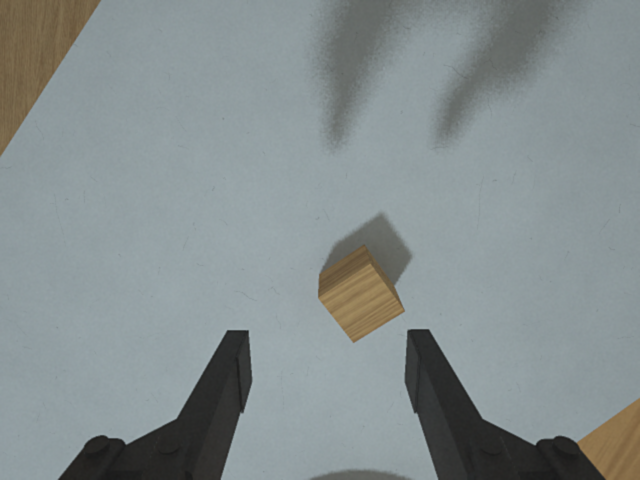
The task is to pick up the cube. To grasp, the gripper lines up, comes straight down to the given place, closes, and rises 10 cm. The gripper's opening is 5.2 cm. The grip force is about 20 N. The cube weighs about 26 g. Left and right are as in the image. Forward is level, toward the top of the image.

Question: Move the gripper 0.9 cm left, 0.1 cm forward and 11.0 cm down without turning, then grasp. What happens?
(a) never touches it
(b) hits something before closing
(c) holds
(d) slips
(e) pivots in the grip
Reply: b
